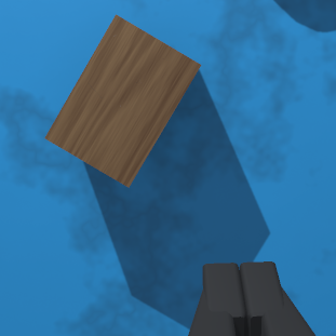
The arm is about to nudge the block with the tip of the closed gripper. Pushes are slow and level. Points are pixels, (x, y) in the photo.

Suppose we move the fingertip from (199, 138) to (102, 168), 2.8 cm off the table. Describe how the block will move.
It slides, and turns clockwise by about 30° (seen from above).
